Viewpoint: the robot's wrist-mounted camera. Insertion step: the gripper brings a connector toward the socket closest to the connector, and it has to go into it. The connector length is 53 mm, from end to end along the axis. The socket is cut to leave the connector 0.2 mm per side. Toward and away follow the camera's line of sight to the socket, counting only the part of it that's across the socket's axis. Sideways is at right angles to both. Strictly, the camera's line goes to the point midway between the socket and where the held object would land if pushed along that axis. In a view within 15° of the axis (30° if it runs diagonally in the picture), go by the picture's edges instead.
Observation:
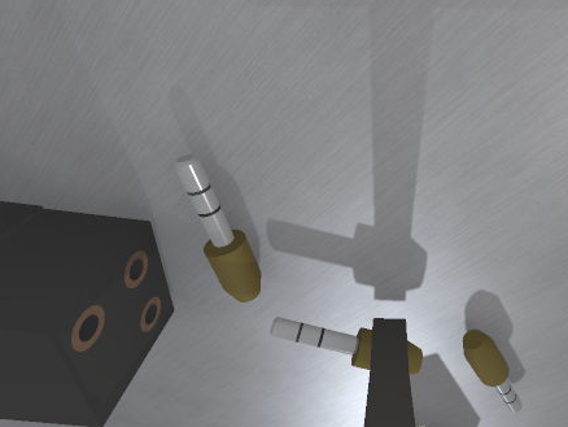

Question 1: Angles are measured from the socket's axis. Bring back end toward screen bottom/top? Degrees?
Toward screen top, 7.2°
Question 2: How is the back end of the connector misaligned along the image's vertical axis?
Tilted down
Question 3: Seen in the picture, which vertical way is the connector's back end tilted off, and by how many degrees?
Down, 7.2°
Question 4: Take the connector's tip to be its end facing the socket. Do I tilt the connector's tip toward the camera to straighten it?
No.
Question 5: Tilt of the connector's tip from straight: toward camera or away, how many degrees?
Toward, 8.2°
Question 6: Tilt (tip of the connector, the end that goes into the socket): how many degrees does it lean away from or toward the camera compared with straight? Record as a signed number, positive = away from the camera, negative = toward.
-8.2°
